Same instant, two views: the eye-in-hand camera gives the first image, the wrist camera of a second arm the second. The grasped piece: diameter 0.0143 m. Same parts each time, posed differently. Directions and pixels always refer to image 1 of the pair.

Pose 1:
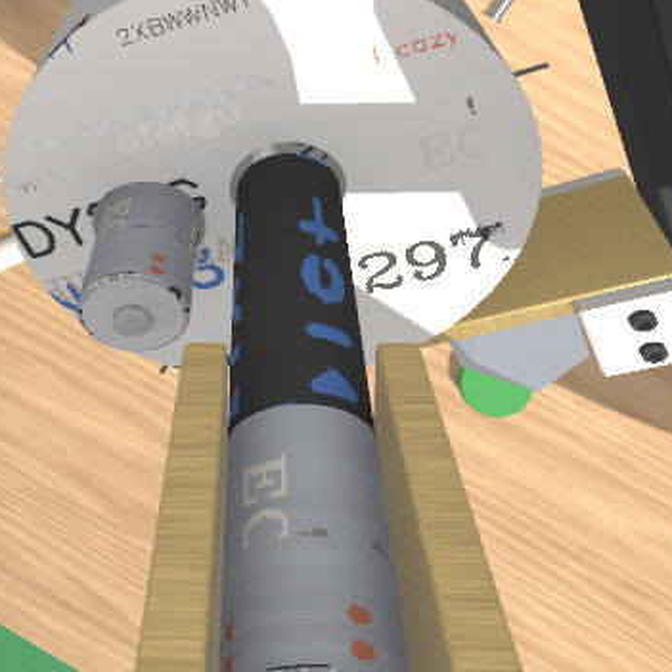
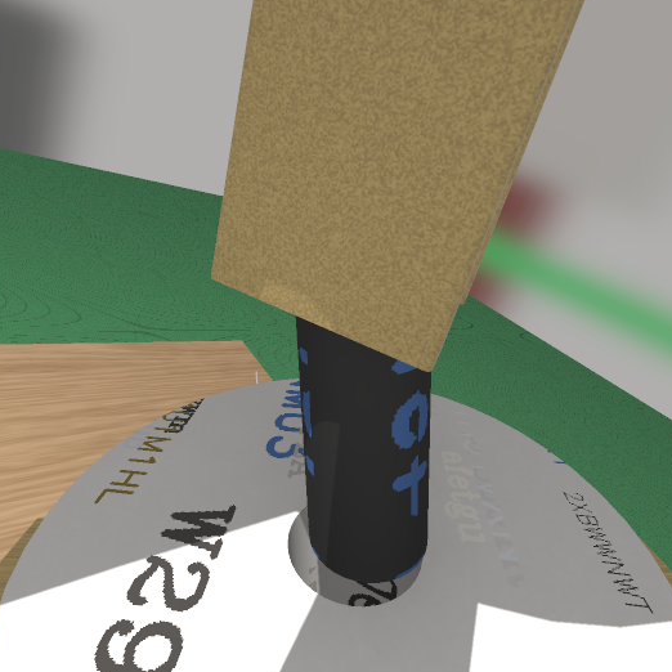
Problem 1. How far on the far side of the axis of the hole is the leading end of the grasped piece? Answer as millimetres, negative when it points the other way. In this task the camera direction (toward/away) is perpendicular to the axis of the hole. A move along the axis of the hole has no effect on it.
-2
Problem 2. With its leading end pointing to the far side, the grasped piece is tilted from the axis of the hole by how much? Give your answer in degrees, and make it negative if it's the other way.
-4
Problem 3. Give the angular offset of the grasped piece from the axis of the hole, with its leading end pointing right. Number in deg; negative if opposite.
1
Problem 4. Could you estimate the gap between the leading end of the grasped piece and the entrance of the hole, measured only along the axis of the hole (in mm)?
2 mm

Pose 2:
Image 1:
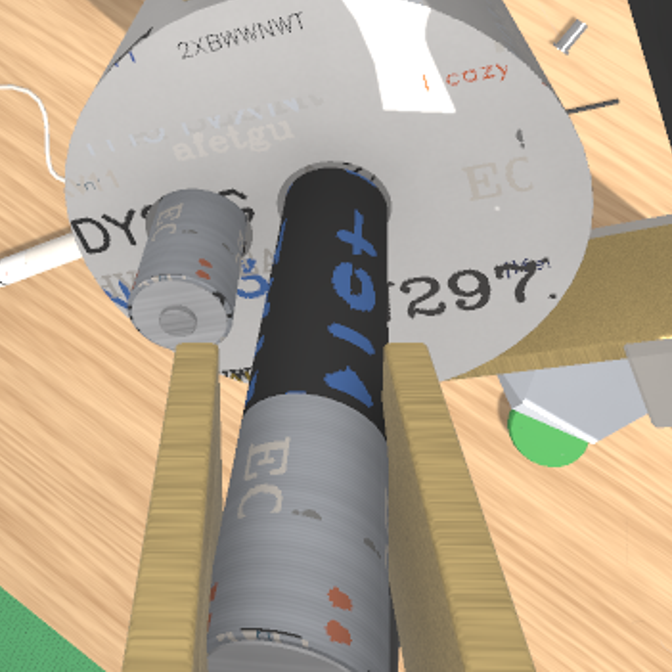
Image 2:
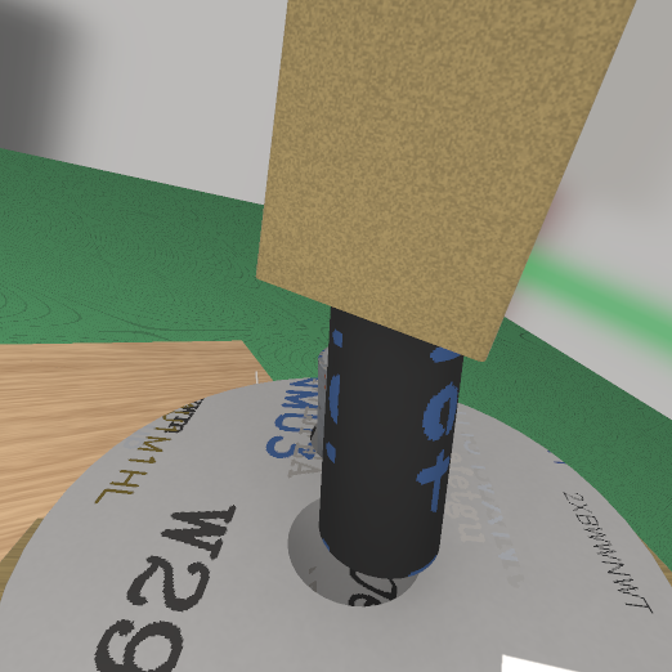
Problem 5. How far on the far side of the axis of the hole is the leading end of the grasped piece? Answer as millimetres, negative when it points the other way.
-3
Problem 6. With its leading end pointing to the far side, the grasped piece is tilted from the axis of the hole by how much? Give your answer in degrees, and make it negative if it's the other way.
0
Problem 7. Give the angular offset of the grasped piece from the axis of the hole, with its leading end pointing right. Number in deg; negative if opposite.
5
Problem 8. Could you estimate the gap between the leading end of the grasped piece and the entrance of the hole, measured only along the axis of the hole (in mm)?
3 mm

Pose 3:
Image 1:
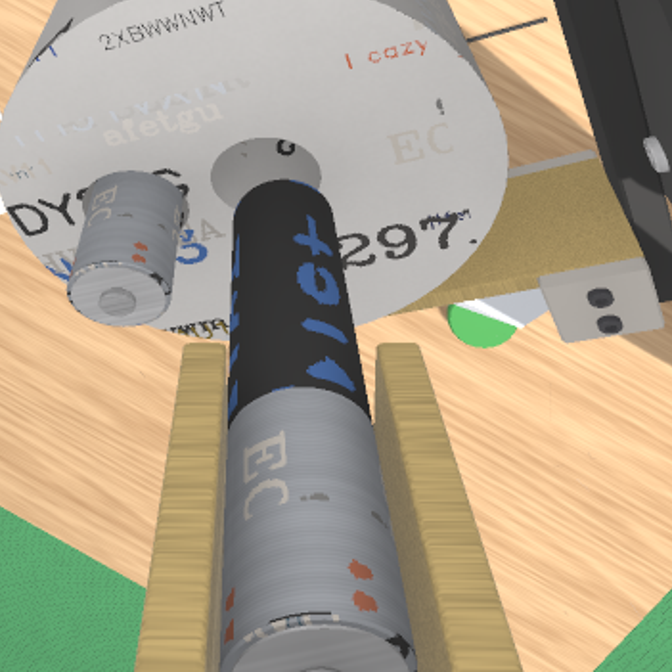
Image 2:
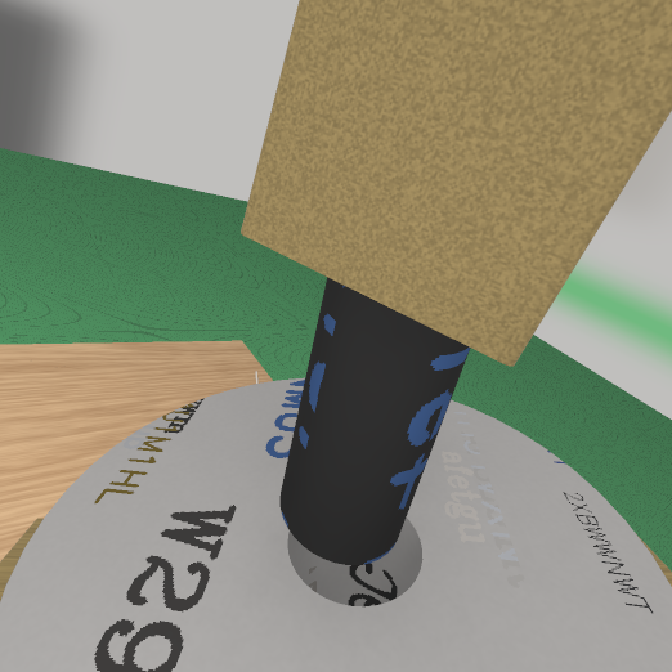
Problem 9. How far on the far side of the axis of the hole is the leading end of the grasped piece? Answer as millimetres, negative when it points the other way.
1
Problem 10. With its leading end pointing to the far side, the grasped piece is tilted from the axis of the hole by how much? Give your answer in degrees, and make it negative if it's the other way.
12
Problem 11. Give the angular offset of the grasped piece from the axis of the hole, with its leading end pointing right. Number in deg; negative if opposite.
-1
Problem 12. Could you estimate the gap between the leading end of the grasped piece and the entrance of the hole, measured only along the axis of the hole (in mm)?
7 mm
